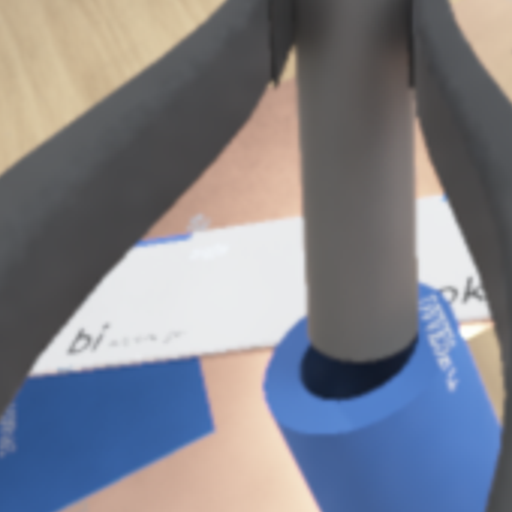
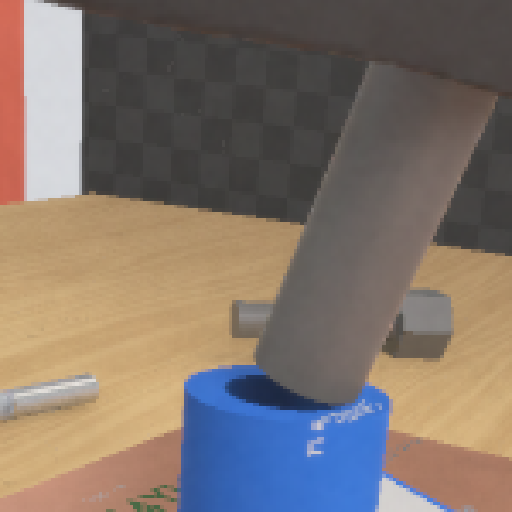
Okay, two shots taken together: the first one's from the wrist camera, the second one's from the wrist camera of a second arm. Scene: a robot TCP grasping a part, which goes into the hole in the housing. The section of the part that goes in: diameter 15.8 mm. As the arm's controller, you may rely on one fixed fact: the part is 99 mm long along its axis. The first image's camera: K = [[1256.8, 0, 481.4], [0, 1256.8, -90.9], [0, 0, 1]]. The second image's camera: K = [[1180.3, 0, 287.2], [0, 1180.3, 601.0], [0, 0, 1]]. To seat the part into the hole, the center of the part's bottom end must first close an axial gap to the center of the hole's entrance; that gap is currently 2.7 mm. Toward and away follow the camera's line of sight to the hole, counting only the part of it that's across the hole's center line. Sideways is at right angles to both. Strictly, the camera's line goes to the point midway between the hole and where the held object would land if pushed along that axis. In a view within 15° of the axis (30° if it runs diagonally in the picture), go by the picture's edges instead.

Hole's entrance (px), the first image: [358, 351]
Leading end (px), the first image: [363, 325]
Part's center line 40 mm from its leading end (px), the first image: [355, 66]
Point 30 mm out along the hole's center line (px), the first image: [283, 183]
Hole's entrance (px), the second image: [288, 391]
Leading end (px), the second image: [306, 374]
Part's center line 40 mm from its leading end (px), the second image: [431, 86]
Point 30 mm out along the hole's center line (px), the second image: [308, 164]
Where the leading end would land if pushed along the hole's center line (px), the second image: [304, 393]
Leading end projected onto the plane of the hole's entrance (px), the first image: [369, 339]
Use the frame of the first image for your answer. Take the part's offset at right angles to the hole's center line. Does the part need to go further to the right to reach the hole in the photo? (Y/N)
N
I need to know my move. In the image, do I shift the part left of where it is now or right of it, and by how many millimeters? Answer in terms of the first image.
Left of it, 2 mm
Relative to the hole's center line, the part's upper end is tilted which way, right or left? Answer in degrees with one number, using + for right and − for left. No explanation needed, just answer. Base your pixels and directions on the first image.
18.6
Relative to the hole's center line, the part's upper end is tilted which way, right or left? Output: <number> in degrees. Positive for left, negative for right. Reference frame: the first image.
-18.6
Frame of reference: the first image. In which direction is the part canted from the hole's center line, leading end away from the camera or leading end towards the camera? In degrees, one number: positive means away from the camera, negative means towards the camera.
-0.5
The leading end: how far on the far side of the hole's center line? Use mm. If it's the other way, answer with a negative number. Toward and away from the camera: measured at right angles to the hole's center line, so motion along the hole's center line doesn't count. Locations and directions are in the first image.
1
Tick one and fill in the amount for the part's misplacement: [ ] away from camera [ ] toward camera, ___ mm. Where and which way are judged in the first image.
Away from camera, 1 mm
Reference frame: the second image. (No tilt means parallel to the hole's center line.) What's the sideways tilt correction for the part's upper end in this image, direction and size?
Left, 16.9°
